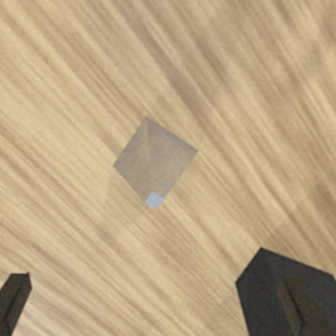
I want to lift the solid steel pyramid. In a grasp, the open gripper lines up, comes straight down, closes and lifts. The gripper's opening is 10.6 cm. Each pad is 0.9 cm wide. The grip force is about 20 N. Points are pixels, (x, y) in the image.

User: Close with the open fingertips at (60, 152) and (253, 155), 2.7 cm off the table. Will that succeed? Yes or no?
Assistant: No
